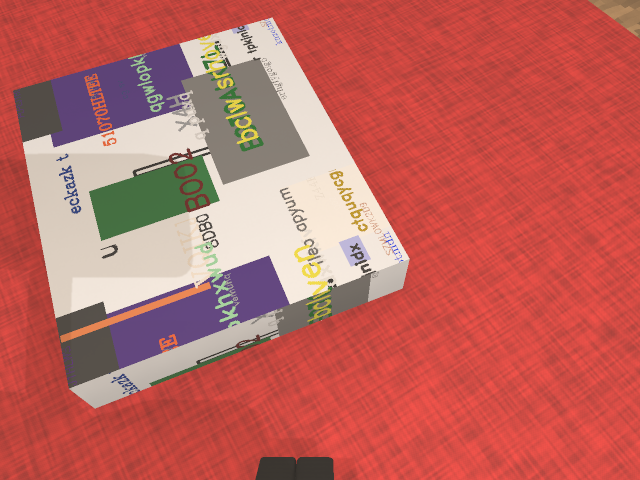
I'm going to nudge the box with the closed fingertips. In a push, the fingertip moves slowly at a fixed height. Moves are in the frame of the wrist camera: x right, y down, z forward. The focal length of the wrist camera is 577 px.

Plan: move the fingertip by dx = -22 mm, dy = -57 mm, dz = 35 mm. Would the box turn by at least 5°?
No

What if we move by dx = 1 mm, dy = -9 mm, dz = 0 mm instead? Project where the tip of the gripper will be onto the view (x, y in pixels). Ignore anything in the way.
(299, 437)
